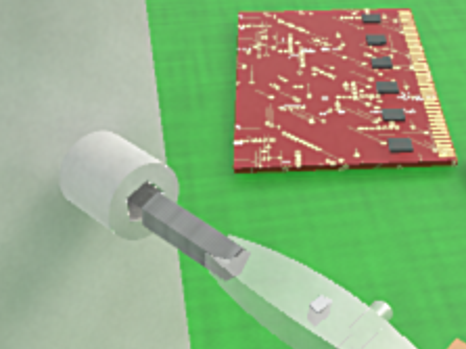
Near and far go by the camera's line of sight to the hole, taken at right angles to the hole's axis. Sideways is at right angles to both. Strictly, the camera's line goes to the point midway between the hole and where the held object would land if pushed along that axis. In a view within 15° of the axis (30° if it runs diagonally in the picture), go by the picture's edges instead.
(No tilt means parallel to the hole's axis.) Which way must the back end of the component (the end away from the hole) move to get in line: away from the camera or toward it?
Toward it

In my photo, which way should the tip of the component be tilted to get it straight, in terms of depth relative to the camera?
Away from the camera
